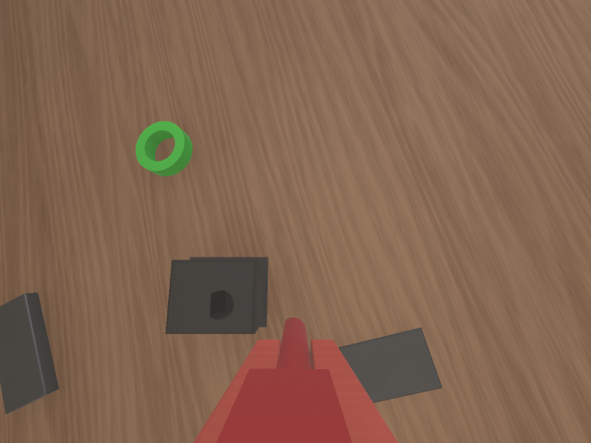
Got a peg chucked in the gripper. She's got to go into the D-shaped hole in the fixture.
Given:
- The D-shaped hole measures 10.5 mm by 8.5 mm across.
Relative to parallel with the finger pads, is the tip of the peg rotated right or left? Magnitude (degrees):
0.2° right

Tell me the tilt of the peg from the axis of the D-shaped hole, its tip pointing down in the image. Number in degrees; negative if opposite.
-1.3

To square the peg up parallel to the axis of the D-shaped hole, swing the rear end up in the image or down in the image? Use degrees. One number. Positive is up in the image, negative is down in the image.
1.3

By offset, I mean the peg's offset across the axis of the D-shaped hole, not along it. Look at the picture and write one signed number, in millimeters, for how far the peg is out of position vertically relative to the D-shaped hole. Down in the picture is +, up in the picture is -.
+9 mm

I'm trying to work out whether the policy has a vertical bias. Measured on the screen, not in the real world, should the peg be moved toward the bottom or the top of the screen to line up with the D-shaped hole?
Top

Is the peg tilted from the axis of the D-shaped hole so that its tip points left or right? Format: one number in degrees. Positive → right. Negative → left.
0.9

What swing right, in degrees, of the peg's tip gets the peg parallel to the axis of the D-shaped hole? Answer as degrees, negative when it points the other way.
-0.9

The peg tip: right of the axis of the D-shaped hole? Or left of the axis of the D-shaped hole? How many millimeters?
27 mm right

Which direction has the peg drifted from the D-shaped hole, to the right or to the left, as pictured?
It has drifted to the right.

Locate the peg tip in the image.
(293, 330)

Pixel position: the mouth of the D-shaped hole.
(219, 304)

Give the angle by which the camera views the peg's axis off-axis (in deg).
13.3

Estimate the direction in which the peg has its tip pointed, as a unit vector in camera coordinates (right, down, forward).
[0.00, 0.16, 0.99]

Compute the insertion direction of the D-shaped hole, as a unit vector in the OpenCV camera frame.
[-0.01, 0.18, 0.98]

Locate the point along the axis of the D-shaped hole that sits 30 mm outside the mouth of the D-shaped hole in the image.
(187, 320)

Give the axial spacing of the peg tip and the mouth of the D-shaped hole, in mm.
2

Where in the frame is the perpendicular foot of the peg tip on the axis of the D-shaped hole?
(217, 305)

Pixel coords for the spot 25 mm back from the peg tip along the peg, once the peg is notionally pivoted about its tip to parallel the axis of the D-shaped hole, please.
(293, 352)

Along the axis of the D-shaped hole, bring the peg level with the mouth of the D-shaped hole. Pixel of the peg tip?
(293, 329)

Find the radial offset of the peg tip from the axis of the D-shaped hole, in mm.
28
